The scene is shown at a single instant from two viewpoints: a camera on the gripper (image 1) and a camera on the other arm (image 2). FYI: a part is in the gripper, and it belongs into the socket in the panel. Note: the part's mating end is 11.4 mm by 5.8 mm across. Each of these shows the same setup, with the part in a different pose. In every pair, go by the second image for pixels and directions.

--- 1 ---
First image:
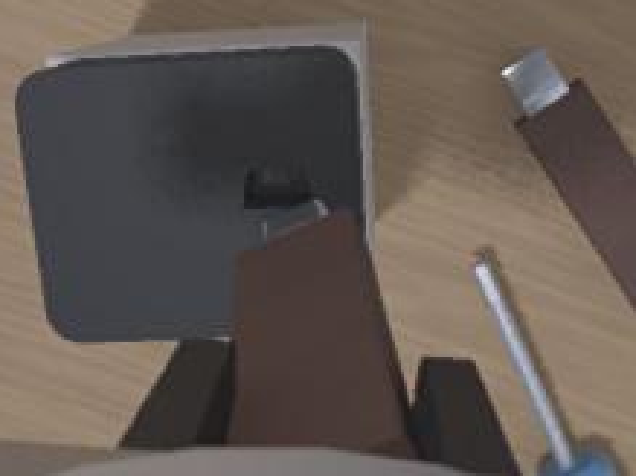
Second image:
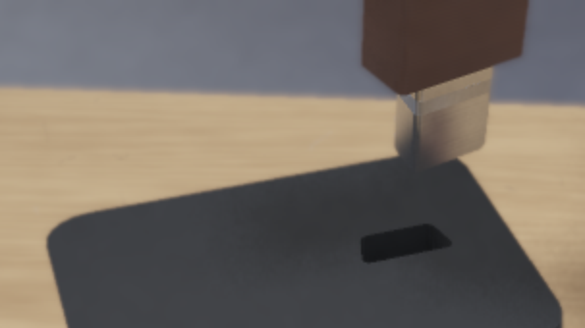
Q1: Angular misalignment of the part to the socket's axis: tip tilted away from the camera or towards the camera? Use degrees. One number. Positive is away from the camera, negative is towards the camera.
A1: 5

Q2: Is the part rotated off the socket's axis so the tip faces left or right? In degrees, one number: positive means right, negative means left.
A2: -8

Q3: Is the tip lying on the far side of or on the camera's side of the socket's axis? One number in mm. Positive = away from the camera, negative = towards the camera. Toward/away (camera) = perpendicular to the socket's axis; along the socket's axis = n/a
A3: -1.9
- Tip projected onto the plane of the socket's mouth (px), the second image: (443, 248)

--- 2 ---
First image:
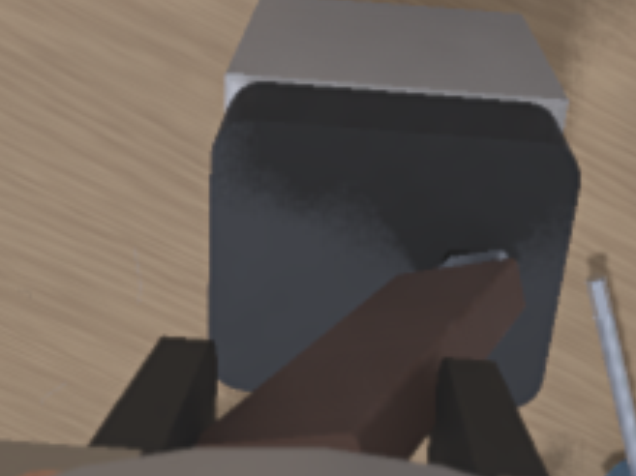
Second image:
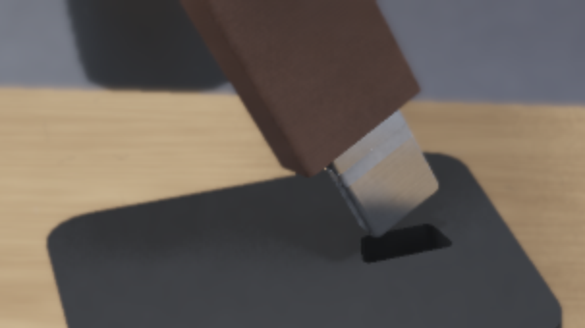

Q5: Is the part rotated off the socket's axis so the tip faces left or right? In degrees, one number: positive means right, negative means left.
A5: 22

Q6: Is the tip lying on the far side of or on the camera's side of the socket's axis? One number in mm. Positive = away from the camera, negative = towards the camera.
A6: 1.6
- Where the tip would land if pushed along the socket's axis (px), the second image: (400, 235)

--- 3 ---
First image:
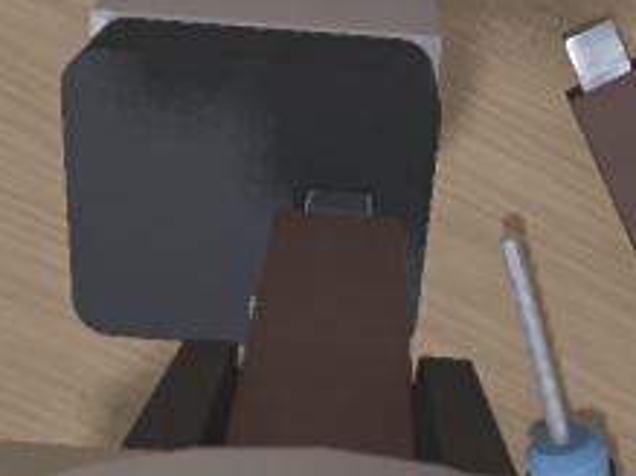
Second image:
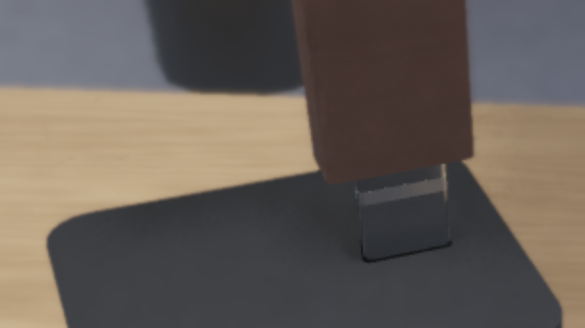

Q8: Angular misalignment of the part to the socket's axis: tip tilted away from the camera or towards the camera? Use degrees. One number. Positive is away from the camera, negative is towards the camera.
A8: 0

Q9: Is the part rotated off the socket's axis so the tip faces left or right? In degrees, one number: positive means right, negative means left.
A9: 0

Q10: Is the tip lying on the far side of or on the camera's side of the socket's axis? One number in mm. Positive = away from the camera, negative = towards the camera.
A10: 0.0
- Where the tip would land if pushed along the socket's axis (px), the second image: (402, 242)

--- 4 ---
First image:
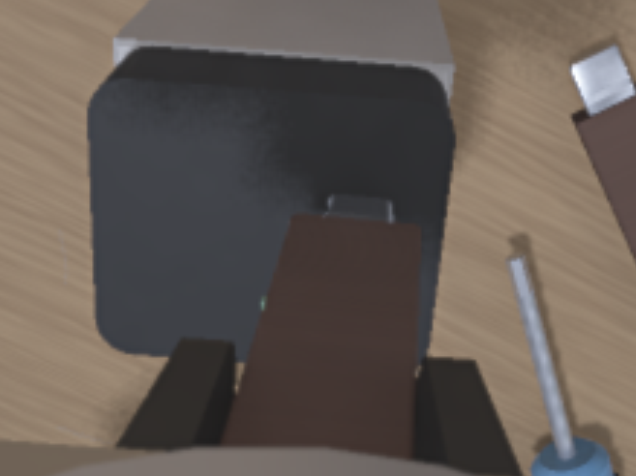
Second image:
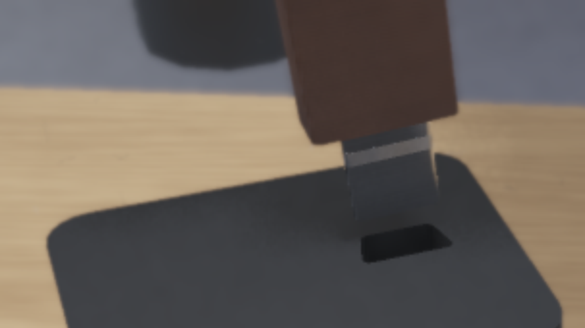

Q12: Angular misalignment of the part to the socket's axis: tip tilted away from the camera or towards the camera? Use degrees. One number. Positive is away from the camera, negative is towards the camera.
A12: 1

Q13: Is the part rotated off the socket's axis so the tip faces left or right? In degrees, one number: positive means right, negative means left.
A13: 3

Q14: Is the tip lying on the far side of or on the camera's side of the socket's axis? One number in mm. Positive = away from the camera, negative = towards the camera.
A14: 4.2
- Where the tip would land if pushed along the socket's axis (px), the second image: (394, 225)
